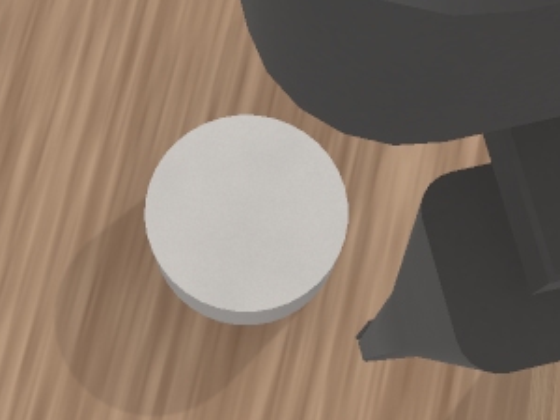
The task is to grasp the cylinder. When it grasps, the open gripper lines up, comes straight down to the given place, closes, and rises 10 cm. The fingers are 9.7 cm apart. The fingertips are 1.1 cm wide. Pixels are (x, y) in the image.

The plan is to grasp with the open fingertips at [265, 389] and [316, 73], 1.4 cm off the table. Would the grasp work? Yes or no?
Yes
